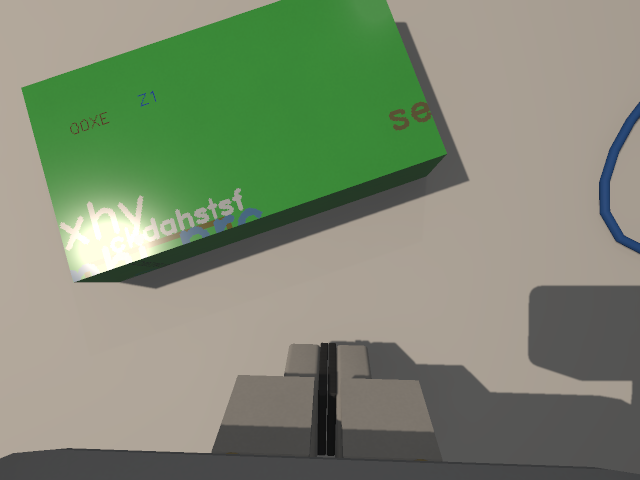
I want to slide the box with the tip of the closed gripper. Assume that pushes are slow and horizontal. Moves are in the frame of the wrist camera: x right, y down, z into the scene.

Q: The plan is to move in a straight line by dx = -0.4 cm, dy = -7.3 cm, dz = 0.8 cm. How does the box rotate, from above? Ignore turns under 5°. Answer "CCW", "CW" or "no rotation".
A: CCW

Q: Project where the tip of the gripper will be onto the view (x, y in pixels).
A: (315, 145)

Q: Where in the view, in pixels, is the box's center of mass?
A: (238, 135)
